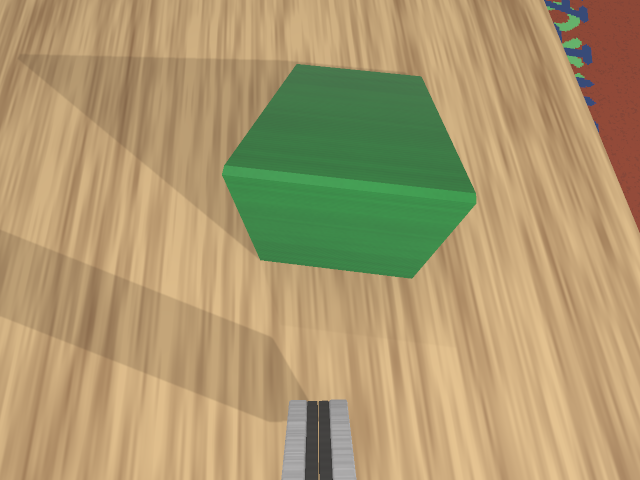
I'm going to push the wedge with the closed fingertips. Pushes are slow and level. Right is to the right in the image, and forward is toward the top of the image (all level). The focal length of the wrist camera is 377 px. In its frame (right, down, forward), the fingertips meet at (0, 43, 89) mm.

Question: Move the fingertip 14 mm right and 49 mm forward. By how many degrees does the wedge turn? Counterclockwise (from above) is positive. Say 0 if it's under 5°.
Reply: 10

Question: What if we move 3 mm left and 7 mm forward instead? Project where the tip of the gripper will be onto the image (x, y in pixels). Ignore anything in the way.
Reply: (306, 393)

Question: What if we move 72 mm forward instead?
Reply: (320, 163)
